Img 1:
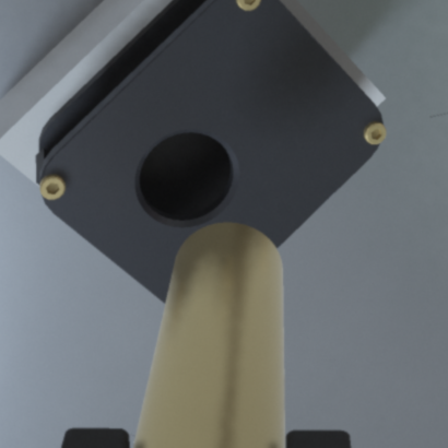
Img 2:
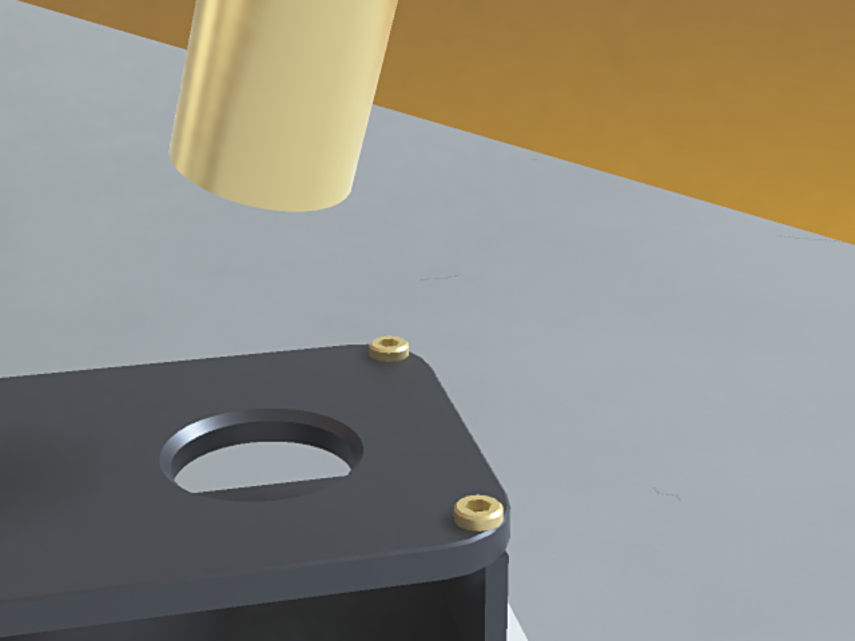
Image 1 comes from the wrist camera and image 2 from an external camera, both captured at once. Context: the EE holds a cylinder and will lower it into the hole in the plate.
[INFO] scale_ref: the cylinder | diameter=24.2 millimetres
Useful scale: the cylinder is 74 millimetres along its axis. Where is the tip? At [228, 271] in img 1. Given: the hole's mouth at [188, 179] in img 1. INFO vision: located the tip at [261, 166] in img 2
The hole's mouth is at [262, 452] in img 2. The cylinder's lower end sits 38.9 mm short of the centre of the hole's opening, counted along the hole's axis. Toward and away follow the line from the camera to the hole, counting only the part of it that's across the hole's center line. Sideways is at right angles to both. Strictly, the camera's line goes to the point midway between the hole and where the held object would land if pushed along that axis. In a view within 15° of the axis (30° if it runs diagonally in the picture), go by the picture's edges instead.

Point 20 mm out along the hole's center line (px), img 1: [202, 212]
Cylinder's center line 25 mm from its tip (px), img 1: [221, 339]
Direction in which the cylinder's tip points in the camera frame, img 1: [0.00, -0.28, 0.96]
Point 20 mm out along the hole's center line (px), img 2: [255, 317]
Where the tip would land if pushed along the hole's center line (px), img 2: [273, 432]
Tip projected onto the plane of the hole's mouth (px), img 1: [195, 198]
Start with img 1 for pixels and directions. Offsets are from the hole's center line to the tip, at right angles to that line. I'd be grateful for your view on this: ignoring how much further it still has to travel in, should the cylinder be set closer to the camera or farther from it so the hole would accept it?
closer
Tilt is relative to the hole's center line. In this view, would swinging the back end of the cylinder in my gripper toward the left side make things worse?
Yes
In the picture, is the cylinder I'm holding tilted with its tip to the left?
No
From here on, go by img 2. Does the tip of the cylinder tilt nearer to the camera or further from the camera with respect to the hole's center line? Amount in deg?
Further, 9°
